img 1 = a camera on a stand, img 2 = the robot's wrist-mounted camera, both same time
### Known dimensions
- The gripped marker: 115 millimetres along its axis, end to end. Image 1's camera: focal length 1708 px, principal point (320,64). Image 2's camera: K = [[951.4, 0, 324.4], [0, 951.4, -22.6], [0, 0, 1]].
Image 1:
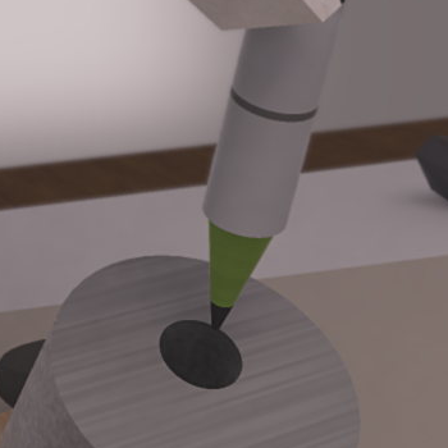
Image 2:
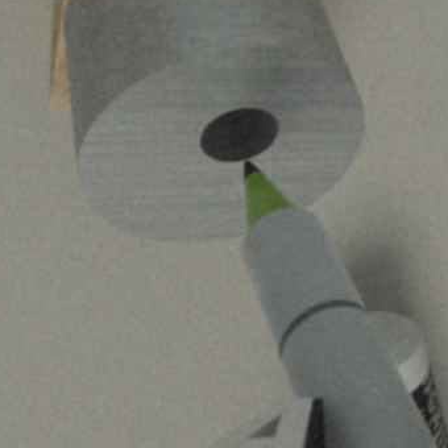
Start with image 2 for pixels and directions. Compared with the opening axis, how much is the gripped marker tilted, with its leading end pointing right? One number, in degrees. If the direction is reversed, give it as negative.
-6

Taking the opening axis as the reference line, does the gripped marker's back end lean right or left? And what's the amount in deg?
6° right

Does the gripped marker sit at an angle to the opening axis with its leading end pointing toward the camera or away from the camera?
away

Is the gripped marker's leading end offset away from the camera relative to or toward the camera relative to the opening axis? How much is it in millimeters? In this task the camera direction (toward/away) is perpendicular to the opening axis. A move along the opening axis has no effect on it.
0.0 mm
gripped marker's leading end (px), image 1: (215,327)
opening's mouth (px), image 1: (201,353)
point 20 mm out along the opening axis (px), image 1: (254,256)
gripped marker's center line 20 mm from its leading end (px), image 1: (247,202)
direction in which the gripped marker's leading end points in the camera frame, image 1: [-0.23, 0.88, 0.41]
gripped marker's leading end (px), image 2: (247,163)
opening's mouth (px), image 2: (239,135)
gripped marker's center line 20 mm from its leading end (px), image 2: (287,251)
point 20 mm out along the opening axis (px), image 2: (269,244)
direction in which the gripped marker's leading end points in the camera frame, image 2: [-0.33, -0.41, 0.85]
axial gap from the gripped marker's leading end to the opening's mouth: 5.5 mm
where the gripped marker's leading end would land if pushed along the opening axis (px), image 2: (240,135)
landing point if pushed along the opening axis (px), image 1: (201,353)
